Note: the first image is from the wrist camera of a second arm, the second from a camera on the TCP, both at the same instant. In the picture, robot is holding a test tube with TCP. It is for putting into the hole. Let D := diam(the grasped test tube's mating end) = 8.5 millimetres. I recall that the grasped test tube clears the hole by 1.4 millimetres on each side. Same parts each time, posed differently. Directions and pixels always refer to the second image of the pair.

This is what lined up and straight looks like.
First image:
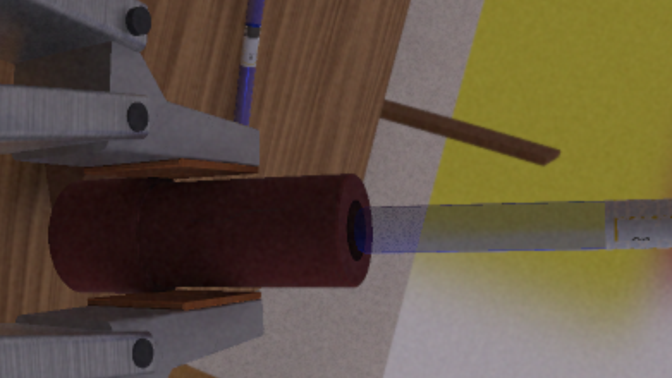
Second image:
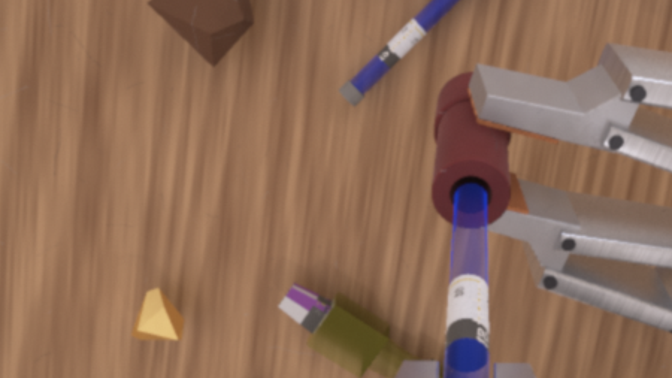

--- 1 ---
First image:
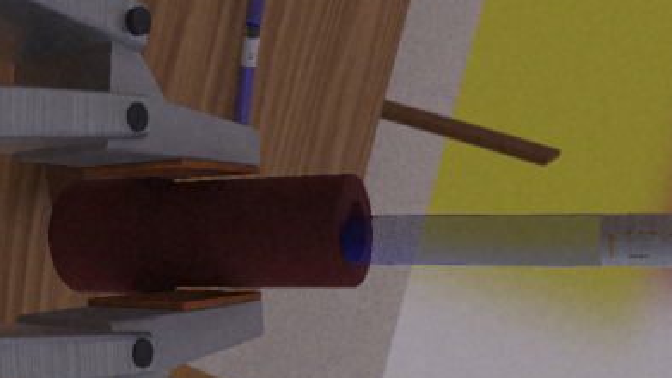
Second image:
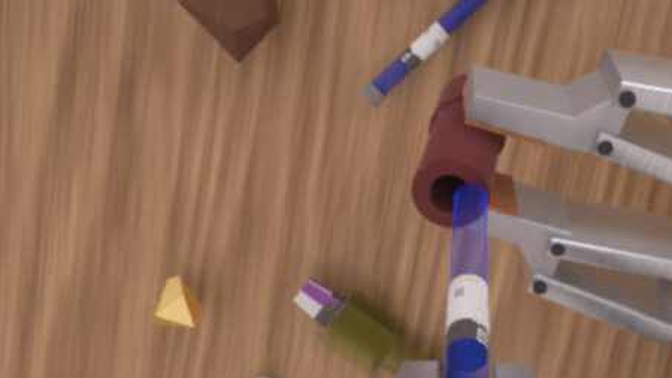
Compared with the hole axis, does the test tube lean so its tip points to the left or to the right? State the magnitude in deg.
5° left
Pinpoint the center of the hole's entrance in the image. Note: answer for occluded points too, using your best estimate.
(450, 194)
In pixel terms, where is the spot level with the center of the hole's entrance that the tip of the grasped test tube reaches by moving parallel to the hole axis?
(471, 195)
